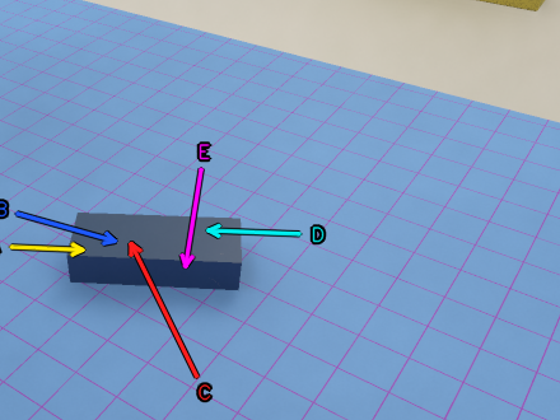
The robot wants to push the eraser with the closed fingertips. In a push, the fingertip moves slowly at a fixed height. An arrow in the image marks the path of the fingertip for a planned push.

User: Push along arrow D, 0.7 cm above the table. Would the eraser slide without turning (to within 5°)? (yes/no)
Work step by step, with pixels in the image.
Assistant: The push goes from (299, 233) to (208, 230).
In the image, it goes mostly left.
The center of mass is at (155, 250).
The push's line passes above the center of mass.
Pushing left, above the center of mass, turns it counterclockwise.
Answer: no
